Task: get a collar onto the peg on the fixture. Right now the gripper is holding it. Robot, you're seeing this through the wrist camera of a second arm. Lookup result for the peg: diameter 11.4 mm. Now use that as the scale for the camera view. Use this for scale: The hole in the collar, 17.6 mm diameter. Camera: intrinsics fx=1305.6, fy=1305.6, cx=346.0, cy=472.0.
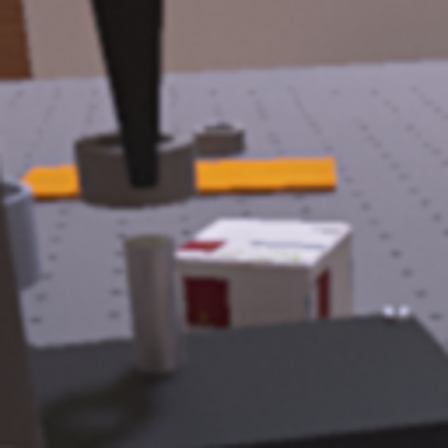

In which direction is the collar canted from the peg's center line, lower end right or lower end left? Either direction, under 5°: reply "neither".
neither
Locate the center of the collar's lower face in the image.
(139, 195)
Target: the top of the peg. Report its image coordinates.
(148, 240)
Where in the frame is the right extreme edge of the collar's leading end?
(198, 192)
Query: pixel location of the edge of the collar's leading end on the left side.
(79, 199)
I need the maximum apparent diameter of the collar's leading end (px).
119 px
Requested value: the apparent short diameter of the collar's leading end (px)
27 px
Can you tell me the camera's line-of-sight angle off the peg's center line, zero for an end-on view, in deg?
76°
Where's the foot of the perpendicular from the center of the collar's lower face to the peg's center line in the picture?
(144, 195)
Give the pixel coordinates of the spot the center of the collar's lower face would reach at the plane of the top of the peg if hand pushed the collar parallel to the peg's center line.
(143, 240)
